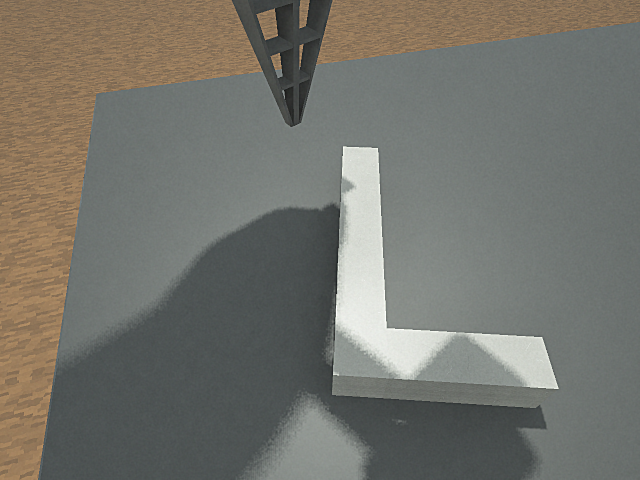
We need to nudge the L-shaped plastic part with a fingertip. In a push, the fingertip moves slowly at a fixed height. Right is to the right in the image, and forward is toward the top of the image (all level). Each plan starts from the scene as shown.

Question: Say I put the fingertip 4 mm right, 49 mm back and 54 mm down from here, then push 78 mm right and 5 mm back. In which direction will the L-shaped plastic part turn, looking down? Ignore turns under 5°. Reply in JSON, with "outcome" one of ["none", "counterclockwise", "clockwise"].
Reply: {"outcome": "clockwise"}

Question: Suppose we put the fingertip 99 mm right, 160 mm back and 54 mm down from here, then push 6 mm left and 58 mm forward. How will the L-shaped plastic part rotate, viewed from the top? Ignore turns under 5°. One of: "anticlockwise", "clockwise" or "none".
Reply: anticlockwise

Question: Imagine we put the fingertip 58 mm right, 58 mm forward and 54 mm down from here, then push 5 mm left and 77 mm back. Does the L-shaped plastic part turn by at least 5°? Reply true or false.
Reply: false

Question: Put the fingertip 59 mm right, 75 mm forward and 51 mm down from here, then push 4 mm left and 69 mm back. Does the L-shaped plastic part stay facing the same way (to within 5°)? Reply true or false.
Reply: true

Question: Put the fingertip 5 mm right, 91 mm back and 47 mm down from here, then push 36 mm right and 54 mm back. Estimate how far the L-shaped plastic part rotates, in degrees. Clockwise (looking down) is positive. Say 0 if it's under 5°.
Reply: -12

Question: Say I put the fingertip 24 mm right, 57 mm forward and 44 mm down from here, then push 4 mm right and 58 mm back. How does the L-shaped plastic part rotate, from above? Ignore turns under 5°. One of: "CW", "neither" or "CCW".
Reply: neither

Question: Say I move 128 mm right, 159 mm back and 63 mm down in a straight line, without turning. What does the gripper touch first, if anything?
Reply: The L-shaped plastic part

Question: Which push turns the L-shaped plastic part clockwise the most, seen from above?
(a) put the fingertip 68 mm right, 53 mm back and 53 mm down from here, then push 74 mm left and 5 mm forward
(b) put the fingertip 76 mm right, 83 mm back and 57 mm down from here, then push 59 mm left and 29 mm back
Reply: (b)

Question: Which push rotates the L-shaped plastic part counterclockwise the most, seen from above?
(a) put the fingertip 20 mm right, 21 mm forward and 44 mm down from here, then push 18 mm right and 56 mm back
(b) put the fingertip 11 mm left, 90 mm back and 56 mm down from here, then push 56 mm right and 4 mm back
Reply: (b)
